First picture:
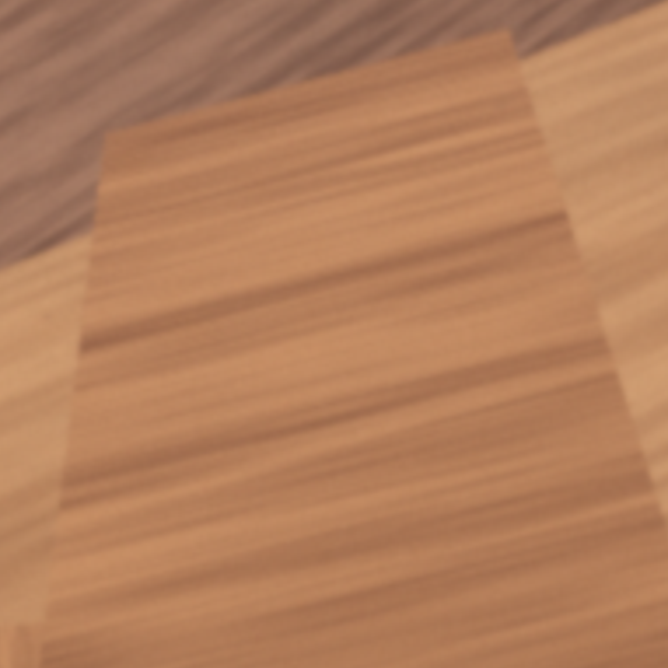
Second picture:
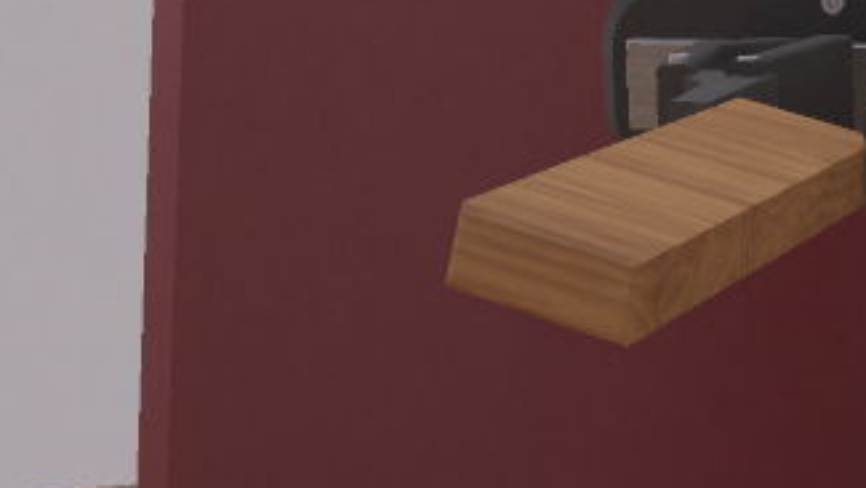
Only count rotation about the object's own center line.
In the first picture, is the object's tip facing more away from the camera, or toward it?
Away
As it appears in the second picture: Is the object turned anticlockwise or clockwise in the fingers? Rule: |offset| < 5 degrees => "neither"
Clockwise
